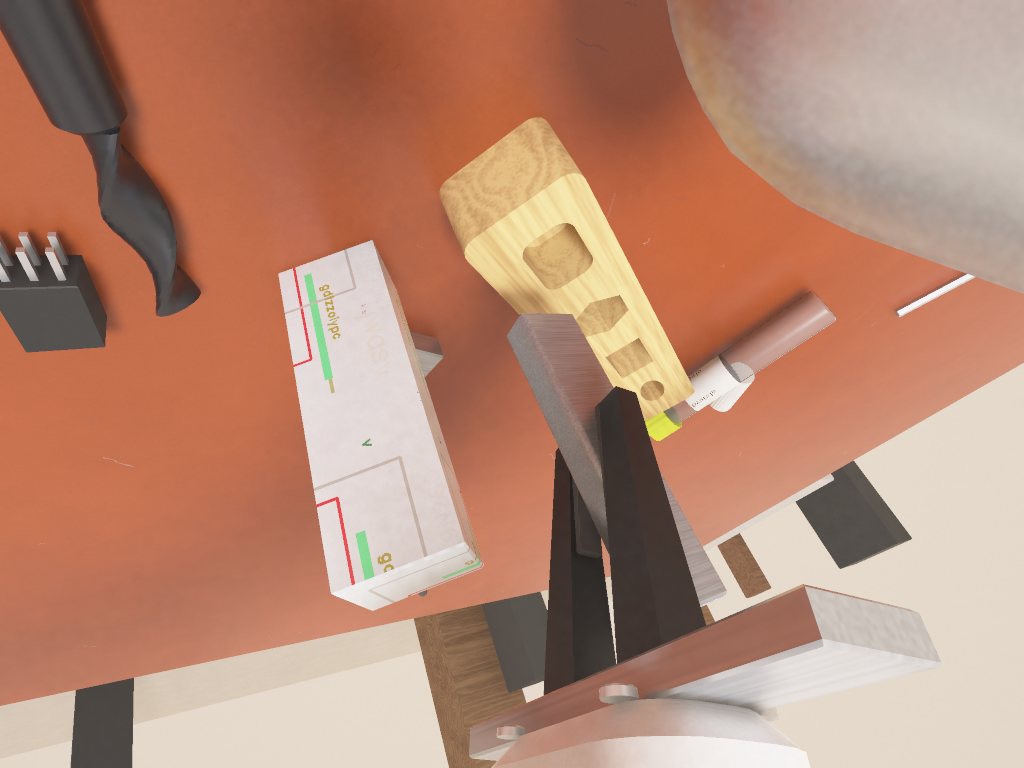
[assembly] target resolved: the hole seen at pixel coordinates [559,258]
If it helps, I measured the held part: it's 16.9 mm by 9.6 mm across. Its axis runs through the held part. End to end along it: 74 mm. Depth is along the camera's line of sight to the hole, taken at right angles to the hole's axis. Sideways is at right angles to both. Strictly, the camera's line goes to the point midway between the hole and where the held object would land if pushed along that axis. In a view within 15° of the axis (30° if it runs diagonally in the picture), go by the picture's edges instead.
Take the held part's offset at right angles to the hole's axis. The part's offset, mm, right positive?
-13 mm

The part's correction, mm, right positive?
13 mm

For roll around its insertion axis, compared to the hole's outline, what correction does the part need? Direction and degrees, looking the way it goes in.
Clockwise 36°

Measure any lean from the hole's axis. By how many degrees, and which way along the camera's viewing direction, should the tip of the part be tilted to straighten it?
3° away from the camera

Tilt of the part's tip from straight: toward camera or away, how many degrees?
Toward, 3°
